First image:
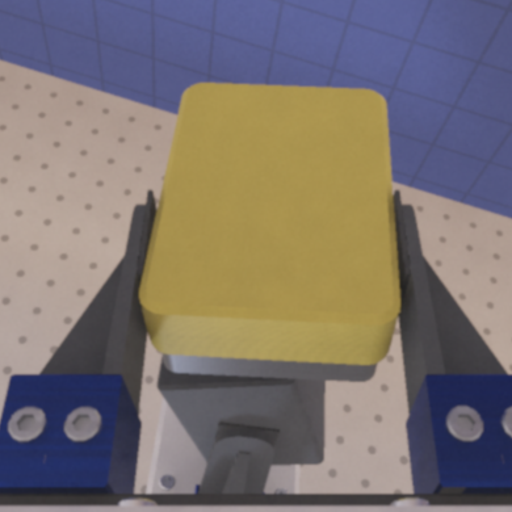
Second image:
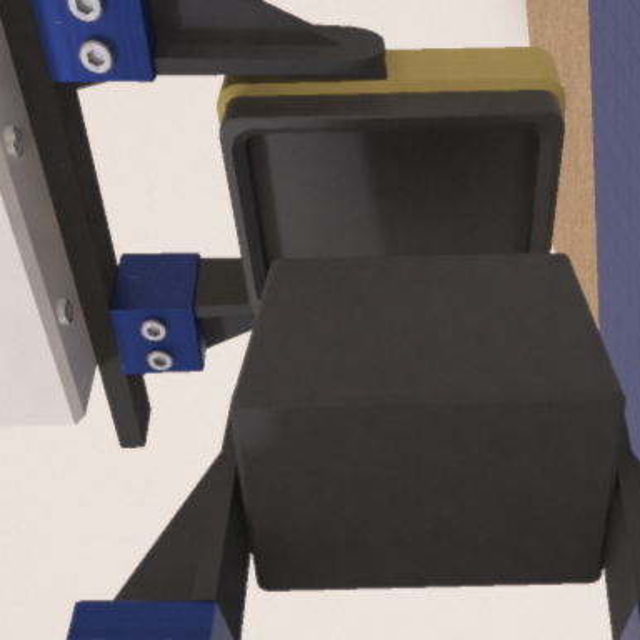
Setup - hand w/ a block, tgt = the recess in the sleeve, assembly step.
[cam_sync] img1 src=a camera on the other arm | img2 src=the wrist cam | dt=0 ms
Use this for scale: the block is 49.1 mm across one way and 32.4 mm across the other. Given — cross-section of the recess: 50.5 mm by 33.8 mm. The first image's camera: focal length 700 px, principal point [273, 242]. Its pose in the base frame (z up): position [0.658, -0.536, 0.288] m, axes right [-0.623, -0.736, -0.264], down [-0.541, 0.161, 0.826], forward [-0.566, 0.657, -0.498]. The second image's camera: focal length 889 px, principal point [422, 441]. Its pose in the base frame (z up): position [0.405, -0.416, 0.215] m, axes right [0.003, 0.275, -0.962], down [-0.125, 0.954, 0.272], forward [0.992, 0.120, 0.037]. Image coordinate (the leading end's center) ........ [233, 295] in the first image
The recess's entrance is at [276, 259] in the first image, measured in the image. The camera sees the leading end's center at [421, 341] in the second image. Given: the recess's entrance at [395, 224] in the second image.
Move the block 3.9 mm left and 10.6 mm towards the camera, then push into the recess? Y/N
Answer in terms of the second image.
No. Tilt the block's tail end 12° away from the camera, pivoting on its leading end. Then make that move, and slide it straight in.

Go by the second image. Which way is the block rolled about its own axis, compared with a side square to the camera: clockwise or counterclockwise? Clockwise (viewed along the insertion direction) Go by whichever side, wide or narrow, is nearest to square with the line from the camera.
Clockwise
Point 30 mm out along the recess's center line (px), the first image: [275, 333]
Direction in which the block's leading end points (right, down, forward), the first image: [-0.20, -0.64, -0.75]
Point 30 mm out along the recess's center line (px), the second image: [397, 329]
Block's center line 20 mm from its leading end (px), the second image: [424, 402]
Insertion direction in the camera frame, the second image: [-0.03, -0.72, 0.69]
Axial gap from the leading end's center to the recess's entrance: 20.4 mm
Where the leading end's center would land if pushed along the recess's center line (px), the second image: [418, 272]
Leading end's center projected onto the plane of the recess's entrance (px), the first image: [230, 242]
